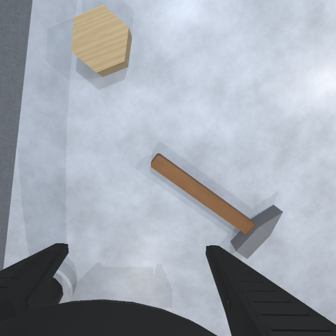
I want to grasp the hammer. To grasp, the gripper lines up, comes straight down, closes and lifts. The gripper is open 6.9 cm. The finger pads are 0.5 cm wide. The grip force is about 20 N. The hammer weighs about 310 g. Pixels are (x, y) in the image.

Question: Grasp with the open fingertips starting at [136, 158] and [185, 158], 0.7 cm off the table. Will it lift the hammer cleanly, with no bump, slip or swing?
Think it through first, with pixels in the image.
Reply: Way in: clear.
The fingers overlap it by 1.0 cm from their tips.
They meet a corner or a slope.
That's too steep for friction to hold.
Answer: No
